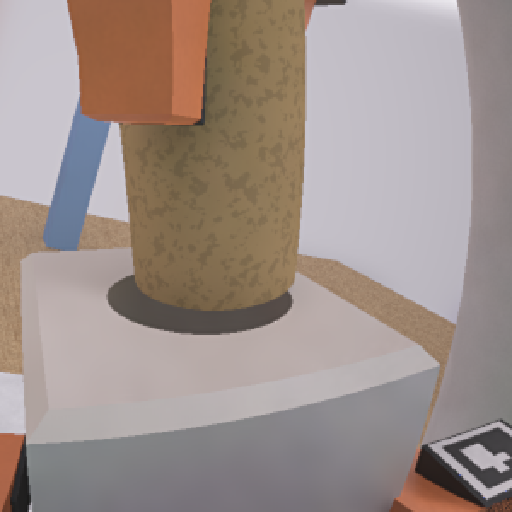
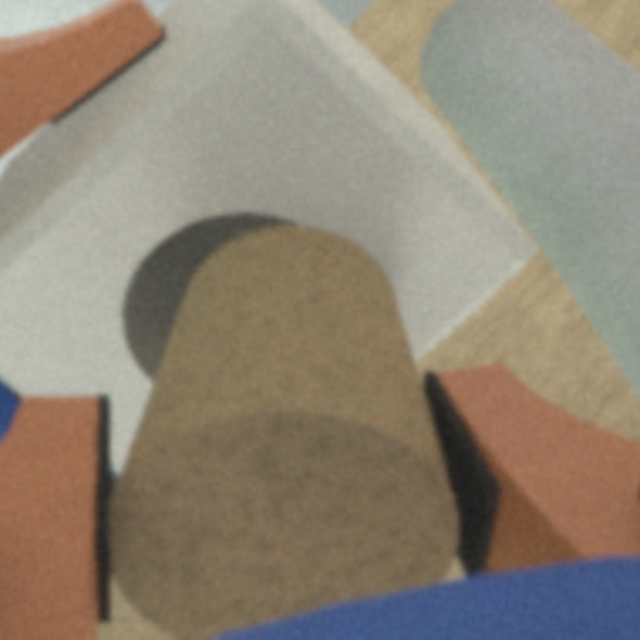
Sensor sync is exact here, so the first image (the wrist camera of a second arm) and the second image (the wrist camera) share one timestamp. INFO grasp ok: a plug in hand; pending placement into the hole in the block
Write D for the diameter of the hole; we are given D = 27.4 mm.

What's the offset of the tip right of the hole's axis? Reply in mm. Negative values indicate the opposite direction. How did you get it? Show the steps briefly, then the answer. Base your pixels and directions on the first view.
Tip at (215, 273), hole at (199, 294)
Gap along the axis ≈ 1.6 mm
Pushed straight in, it lands at (214, 283)
Its miss has a component of 14.1 px right
Scale that way ≈ 6.58 px/mm
Offset = 14.1 / 6.58 = 2.1 mm
=> 2.1
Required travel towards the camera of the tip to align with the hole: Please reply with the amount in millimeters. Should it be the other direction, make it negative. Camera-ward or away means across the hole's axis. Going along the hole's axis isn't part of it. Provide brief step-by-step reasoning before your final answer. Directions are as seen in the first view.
The first view: tip at (215, 273), hole at (199, 294)
The second view: tip at (289, 322), hole at (239, 318)
Let g be the gap along the axis, d the offset away from the first view's camera, and s the offset to the right in the first view
s ≈ 2.1 mm
In the first view it looks 3.3 mm out along the axis: 0.93 g + 0.36 d - 0.01 s = 3.3
In the second view it looks 5.6 mm across the axis (right is positive): 0.95 d + 0.32 s = 5.6
Solving: g = 1.6 mm, d = 5.2 mm
=> 5.2
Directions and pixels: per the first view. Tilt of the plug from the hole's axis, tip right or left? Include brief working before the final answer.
Tip at (215, 273)
30 mm back along its center line: (210, 76)
If it were straight, that would be at (218, 76)
The difference has a component of 8.0 px left
At about 6.82 px/mm, that's 8.0 / 6.82 = 1.2 mm
Its rear end leans asin(1.2 / 30) = 2° that way, so its tip points right
=> right
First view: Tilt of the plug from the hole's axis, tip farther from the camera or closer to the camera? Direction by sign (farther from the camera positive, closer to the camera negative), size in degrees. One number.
5
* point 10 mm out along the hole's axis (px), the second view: (242, 360)
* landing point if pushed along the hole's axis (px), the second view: (288, 316)
